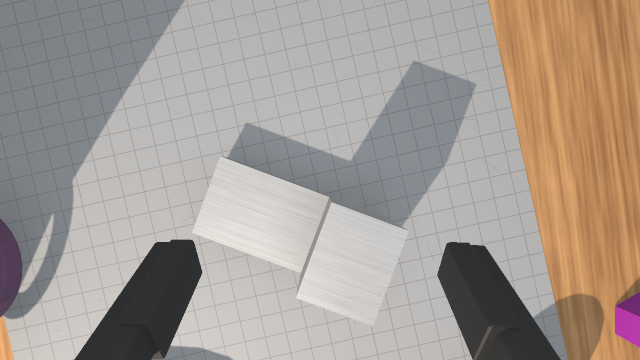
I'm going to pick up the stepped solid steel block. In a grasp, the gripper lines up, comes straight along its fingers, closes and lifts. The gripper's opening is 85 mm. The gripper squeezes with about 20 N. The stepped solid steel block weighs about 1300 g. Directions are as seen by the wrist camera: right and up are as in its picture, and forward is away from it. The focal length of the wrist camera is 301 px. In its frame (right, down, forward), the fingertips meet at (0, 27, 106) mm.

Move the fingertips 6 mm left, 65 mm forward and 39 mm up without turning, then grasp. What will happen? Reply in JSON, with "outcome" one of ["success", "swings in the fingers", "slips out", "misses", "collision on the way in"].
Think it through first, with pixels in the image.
Open fingertips: (234, 158) and (384, 159)
Their height above the table: 30 mm
Way in: clear.
Between the pads: nothing. They close 2 mm to the side of it.
Answer: {"outcome": "misses"}
